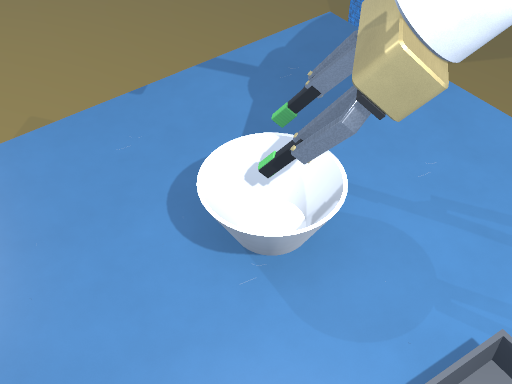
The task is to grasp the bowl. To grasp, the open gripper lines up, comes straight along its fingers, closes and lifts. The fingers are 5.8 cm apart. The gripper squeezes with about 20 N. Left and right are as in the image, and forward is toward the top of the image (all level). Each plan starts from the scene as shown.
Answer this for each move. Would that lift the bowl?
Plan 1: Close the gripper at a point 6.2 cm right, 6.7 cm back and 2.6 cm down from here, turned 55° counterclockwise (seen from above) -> No
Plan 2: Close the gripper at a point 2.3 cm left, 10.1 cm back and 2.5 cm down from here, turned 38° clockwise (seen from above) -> No
